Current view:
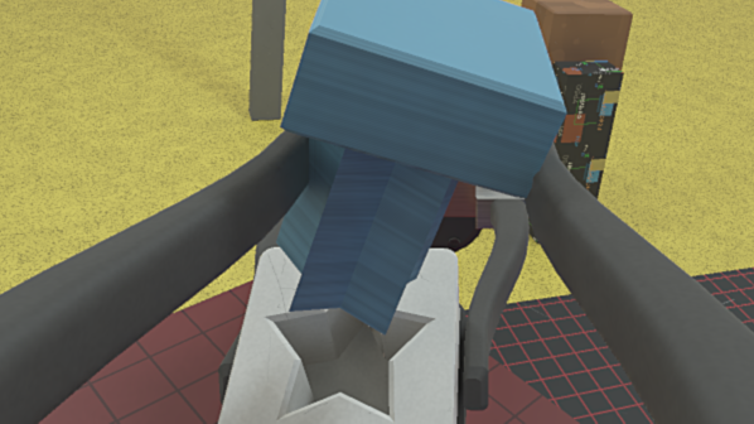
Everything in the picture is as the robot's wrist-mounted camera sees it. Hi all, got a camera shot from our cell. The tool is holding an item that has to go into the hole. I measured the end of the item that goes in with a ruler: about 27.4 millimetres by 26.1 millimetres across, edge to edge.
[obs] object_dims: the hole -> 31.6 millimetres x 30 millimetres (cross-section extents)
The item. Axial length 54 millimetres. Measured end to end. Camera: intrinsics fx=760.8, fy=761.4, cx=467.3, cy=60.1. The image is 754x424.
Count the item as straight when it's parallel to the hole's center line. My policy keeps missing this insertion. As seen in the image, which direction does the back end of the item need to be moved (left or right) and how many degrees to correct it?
Left, 25.2 degrees
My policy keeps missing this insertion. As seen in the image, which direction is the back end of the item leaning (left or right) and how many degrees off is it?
Right, 25.2 degrees
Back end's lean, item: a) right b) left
a
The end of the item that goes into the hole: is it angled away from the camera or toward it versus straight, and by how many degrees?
Toward the camera, 10.9°
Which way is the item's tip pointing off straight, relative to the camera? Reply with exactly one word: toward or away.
toward
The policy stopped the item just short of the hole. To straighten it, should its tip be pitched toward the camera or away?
Its tip should be pitched away from the camera.
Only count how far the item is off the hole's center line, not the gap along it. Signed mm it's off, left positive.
-2.5 mm
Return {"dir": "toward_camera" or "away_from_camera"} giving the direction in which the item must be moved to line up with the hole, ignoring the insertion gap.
{"dir": "toward_camera"}
